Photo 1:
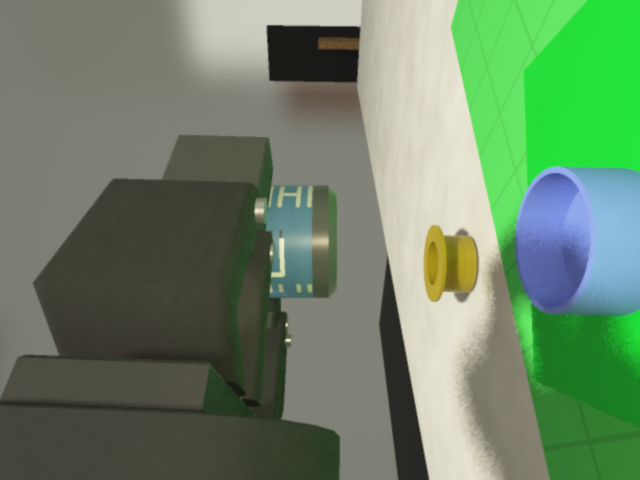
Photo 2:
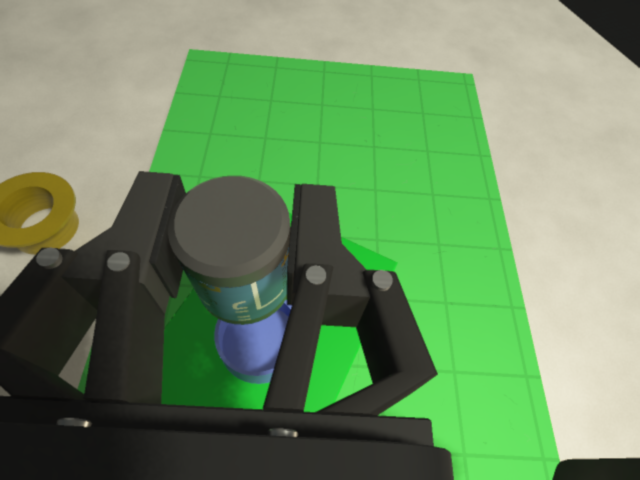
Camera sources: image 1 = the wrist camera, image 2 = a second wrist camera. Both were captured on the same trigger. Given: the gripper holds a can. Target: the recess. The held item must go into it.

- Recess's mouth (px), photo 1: x=547, y=240
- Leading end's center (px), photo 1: x=336, y=241
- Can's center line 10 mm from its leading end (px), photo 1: x=298, y=241
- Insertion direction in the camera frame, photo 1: [1.00, 0.02, -0.02]
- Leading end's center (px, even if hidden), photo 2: x=245, y=282
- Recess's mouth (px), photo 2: x=258, y=331
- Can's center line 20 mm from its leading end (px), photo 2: x=238, y=253
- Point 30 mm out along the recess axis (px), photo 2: x=253, y=306
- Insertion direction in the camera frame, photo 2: [-0.07, 0.51, 0.86]
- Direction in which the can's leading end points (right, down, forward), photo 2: [-0.05, 0.49, 0.87]
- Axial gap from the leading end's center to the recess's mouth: 56.1 mm
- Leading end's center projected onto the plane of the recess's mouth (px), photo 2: x=256, y=334
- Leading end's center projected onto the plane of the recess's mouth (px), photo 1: x=548, y=246
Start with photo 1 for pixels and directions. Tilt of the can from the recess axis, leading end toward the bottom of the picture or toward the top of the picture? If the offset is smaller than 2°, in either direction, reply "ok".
ok
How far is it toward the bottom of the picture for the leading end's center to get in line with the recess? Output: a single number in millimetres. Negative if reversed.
-1.7
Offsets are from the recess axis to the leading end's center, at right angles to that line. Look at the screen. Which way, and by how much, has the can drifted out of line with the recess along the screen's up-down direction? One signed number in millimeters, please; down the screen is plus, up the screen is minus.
+1.7 mm
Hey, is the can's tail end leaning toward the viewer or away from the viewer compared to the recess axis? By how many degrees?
0°
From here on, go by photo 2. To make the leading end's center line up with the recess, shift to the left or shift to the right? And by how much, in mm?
1.1 mm right
